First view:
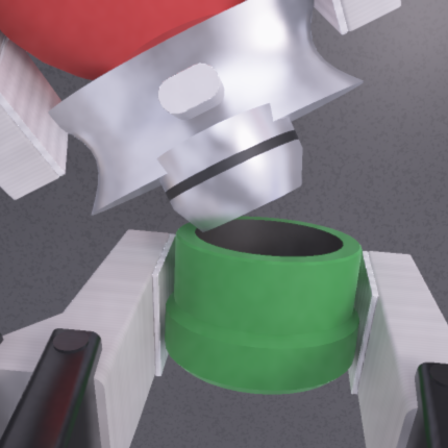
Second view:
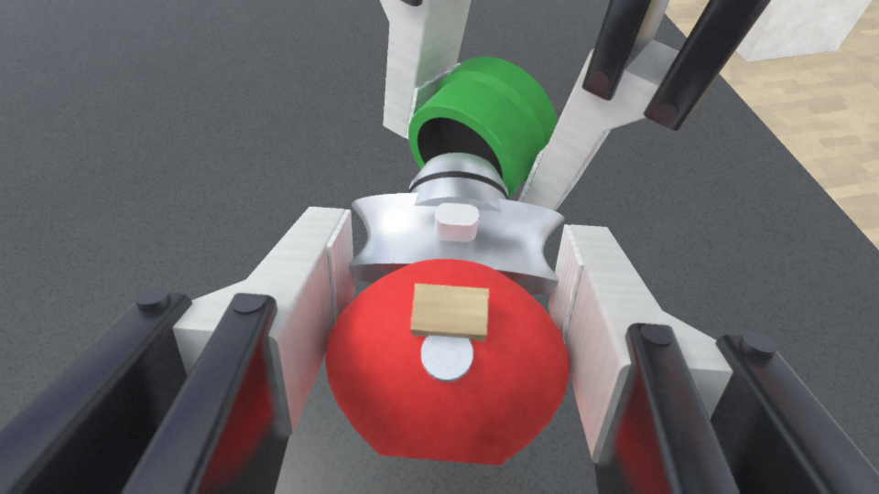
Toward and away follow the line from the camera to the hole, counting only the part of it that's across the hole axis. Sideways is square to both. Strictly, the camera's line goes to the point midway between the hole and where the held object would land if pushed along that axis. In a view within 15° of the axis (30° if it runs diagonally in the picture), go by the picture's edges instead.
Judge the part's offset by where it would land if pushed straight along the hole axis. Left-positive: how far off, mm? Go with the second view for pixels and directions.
-3 mm
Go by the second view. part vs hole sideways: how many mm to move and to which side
3 mm, left
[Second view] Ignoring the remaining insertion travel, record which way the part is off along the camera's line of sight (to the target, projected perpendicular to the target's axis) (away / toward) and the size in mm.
Toward, 3 mm
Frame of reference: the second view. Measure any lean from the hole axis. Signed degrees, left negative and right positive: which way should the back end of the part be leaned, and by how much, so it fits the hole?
-31°
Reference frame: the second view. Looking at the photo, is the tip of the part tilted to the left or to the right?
To the left.
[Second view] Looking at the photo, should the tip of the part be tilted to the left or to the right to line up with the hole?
To the right.
